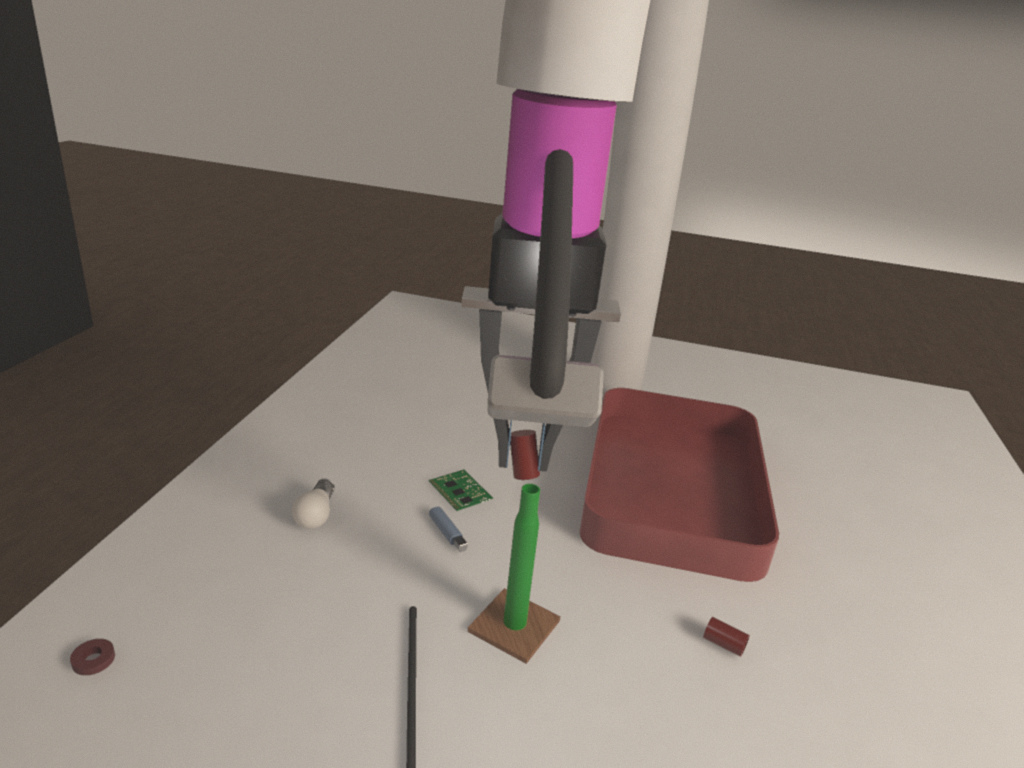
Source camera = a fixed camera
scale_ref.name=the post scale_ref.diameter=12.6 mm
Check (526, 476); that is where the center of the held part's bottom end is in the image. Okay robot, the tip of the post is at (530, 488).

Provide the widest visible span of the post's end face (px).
19 px
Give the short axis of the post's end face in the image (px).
11 px
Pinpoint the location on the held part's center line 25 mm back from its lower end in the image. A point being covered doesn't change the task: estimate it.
(523, 438)
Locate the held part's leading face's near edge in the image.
(525, 480)
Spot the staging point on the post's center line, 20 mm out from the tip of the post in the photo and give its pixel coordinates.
(533, 463)
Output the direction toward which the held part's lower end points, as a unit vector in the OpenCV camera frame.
[0.10, 0.98, 0.17]
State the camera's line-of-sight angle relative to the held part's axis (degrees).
73°
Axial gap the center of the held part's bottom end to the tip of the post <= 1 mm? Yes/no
No
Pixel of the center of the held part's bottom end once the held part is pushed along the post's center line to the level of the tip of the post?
(524, 493)
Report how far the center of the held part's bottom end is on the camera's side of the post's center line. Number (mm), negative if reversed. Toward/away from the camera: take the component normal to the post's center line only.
+6.6
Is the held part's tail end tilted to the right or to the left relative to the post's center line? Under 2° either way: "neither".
Left
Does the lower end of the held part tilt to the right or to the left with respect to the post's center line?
Right
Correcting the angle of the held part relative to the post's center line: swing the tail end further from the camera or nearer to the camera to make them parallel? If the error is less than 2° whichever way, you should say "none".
Nearer
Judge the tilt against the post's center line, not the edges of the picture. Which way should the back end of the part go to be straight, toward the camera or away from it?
Toward the camera, by 17°.
